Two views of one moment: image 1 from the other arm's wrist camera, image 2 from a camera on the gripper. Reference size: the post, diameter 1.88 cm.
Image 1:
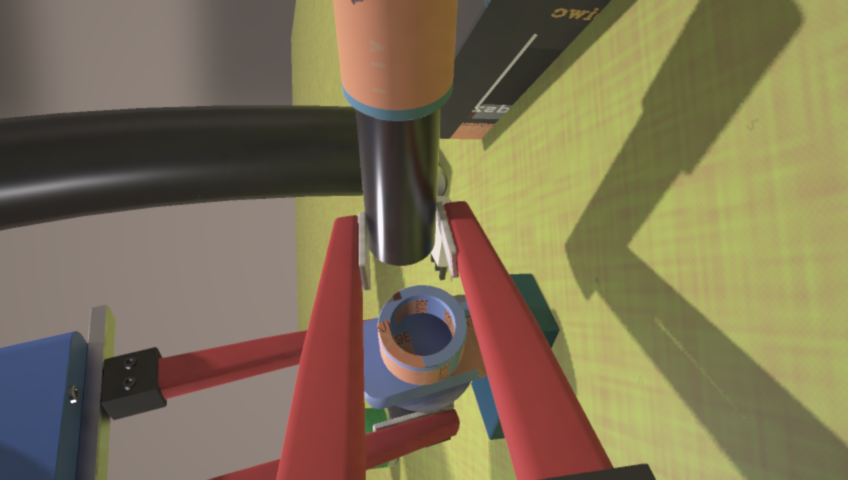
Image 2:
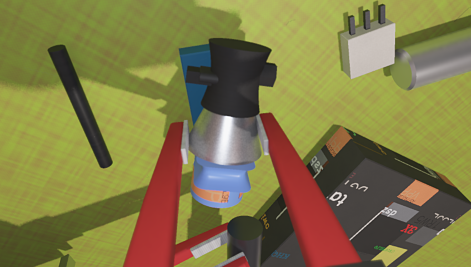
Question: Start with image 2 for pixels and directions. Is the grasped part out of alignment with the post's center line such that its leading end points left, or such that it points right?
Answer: left
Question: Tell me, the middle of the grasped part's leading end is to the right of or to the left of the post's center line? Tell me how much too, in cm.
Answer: 1.5 cm left
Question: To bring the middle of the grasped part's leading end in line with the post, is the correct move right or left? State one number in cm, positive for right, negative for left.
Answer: 1.5
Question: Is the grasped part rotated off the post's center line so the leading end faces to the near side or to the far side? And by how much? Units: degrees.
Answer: 3° to the near side
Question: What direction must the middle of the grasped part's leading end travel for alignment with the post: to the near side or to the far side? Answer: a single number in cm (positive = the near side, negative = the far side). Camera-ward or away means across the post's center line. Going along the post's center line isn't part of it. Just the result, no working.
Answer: 0.0
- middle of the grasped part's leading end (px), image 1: [422, 324]
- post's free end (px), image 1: [401, 239]
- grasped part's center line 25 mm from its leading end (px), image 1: [421, 355]
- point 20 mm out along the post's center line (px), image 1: [402, 282]
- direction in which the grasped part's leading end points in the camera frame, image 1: [0.01, -0.53, -0.85]
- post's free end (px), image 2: [244, 227]
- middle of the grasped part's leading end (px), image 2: [216, 192]
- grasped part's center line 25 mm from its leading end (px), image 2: [223, 147]
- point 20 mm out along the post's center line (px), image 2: [246, 196]
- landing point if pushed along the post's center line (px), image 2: [216, 226]
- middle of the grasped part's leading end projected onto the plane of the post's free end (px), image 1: [423, 278]
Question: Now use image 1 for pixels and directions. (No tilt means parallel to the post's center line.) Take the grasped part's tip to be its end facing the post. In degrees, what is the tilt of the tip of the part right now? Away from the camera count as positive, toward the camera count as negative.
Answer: -9°
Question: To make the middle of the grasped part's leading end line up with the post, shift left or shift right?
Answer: left
